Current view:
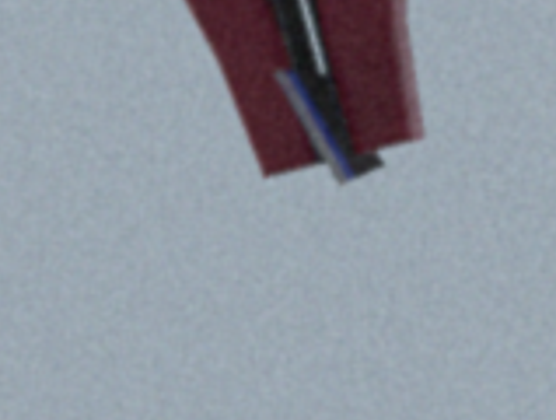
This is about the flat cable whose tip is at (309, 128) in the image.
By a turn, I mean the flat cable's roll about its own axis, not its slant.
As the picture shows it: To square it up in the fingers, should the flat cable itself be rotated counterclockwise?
no
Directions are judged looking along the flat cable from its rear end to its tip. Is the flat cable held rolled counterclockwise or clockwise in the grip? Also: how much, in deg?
clockwise, 15 degrees
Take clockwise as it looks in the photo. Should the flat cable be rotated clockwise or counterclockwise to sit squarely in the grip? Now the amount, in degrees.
clockwise, 15 degrees
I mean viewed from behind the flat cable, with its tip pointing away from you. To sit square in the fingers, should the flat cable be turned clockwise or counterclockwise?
counterclockwise
